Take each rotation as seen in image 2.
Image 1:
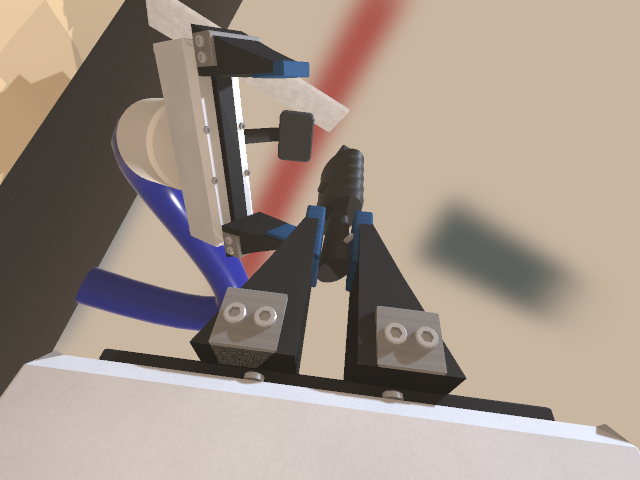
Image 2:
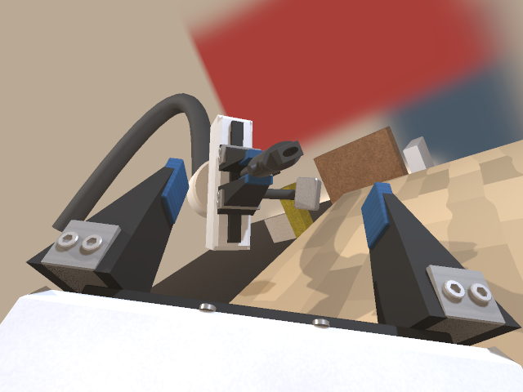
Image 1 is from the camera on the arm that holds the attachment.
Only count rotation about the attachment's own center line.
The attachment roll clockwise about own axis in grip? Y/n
No
